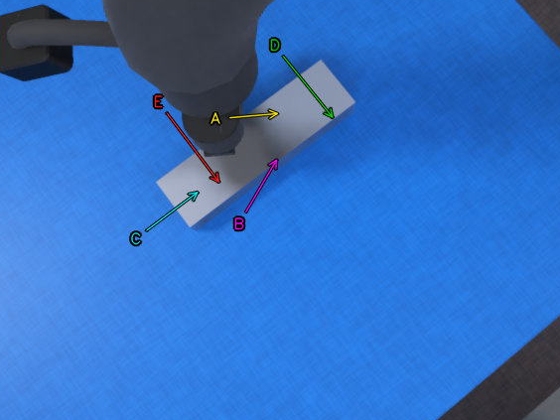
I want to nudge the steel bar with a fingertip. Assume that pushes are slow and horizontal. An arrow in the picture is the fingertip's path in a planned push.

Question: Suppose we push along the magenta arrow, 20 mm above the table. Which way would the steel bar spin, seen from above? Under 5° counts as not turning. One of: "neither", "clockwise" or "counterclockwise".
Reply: neither
